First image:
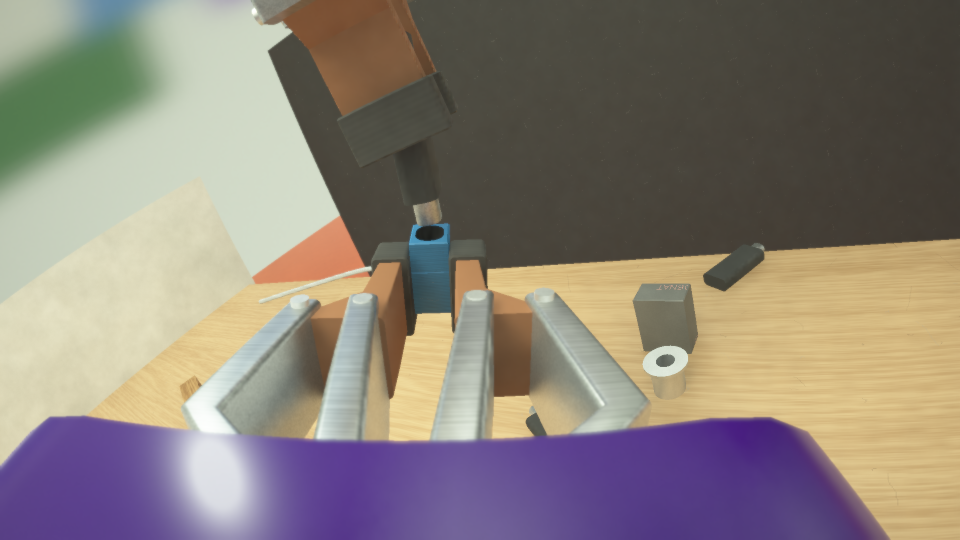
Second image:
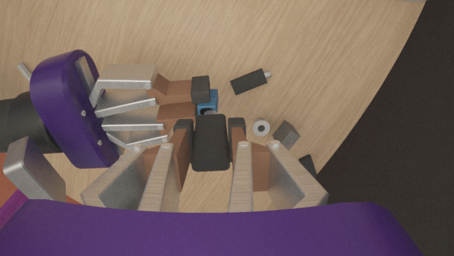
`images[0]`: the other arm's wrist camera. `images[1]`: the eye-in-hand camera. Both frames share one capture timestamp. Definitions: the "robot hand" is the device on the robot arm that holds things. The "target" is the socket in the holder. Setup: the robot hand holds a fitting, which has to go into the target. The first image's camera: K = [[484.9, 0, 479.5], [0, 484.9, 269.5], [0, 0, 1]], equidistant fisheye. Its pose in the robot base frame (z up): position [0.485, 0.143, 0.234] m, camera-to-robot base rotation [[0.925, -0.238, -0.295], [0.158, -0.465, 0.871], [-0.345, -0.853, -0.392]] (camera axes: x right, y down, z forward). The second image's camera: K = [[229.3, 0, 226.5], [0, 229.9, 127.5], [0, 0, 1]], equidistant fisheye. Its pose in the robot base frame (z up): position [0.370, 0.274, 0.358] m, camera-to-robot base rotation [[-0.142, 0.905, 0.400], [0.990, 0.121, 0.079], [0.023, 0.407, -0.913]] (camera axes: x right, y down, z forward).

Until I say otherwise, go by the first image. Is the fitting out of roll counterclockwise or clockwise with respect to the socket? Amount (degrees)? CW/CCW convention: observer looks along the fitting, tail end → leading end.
Clockwise, 2°

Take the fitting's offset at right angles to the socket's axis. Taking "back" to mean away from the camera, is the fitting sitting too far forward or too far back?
too far back

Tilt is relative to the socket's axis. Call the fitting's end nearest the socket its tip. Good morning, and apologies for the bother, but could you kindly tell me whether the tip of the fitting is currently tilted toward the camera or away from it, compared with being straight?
Toward

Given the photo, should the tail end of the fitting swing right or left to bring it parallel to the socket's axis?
Right

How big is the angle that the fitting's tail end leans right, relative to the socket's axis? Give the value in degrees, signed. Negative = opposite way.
-9
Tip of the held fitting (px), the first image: (430, 220)
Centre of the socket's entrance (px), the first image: (429, 232)
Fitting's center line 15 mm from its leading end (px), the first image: (419, 172)
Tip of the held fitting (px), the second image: (211, 114)
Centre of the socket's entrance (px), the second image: (207, 112)
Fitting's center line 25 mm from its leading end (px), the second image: (210, 133)
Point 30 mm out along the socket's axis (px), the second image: (203, 140)
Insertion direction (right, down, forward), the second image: [0.03, -0.69, 0.73]
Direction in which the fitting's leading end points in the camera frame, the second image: [-0.05, -0.56, 0.83]
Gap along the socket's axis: 3 mm
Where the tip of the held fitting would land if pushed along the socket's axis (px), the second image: (211, 112)
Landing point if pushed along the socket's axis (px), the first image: (430, 228)
